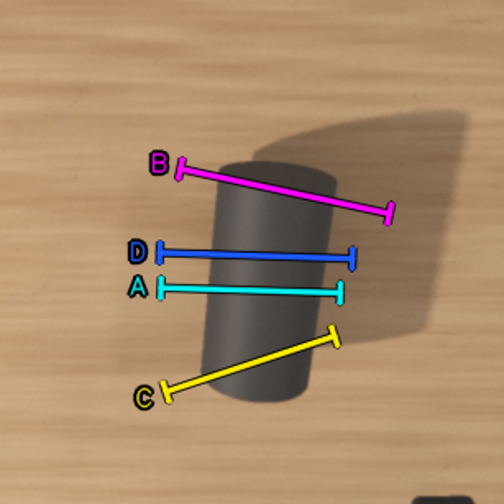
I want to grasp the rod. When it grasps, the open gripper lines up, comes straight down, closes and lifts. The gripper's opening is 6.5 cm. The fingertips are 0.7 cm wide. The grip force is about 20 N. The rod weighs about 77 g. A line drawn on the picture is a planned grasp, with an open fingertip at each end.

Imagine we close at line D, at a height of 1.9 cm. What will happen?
It's held firmly, and lifts cleanly.
